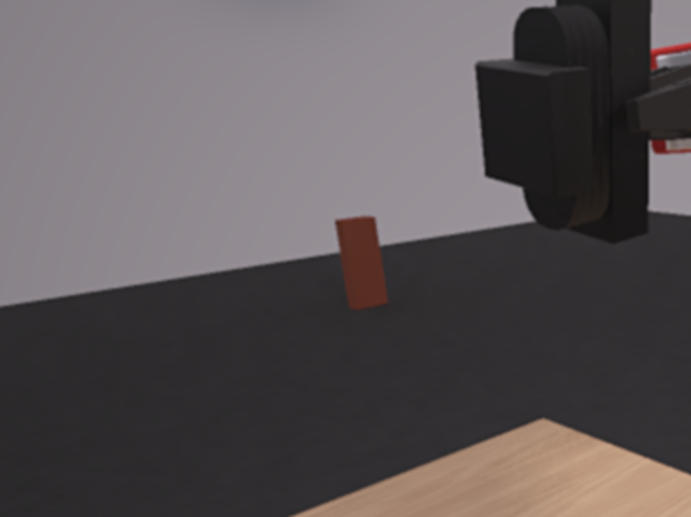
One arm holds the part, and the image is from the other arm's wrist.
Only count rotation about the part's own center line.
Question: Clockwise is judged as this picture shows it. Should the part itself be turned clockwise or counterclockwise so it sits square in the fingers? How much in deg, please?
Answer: counterclockwise, 11°

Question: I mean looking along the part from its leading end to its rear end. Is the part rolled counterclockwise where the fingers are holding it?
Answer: no

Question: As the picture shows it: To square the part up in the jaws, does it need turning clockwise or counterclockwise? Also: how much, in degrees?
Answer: counterclockwise, 11°
